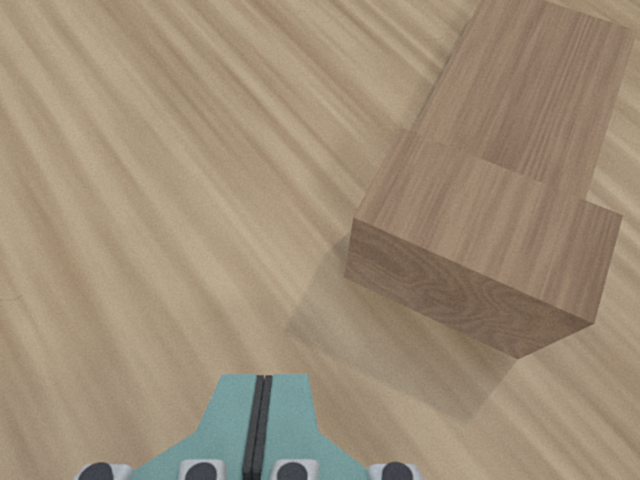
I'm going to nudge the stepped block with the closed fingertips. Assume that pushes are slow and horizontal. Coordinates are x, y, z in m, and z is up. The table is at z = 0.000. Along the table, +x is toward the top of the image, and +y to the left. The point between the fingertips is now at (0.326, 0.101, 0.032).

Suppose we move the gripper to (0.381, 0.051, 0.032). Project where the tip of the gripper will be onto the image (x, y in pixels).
(476, 175)

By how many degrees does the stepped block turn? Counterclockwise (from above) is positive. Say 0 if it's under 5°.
0
